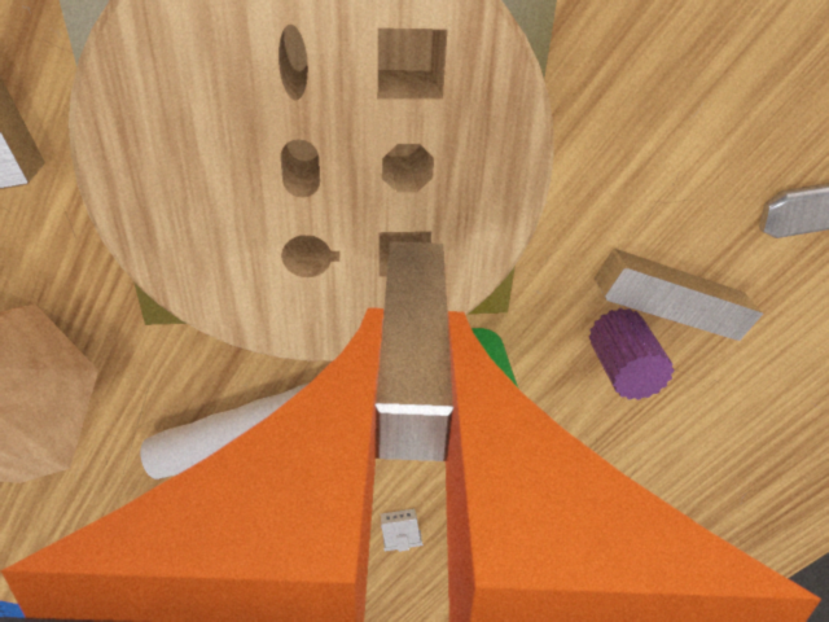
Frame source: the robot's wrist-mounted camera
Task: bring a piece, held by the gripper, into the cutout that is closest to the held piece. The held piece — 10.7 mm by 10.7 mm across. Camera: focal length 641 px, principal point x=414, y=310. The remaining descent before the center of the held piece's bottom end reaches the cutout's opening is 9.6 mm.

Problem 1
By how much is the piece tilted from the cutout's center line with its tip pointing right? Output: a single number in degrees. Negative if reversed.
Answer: 6
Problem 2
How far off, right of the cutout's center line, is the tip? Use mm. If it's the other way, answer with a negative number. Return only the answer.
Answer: 2
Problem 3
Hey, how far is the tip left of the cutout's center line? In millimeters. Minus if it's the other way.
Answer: -2
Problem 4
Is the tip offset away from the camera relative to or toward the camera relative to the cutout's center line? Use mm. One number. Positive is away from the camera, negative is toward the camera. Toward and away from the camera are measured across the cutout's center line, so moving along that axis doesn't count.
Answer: -3
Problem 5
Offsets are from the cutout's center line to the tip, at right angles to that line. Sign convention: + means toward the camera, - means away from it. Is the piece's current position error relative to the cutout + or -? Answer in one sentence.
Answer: The error is +.
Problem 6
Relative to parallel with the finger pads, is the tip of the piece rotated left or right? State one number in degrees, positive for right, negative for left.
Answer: 0
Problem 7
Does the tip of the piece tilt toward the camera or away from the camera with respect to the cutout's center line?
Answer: away
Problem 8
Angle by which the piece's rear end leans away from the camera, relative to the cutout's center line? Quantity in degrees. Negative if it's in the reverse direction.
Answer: -3
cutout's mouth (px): x=404, y=254
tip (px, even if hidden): x=415, y=263
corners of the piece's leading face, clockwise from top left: x=393, y=242, x=439, y=244, x=436, y=284, x=392, y=282
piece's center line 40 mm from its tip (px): x=413, y=395
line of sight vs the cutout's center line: 32 degrees
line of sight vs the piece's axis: 30 degrees
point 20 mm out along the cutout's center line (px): x=414, y=308
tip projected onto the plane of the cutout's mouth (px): x=410, y=240
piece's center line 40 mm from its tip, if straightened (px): x=443, y=401
